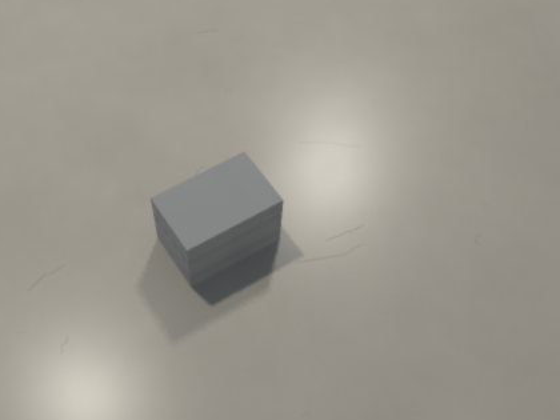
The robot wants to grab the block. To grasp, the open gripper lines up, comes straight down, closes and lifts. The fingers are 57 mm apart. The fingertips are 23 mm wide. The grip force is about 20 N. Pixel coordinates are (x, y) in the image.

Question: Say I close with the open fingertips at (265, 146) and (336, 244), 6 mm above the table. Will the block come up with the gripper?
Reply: No
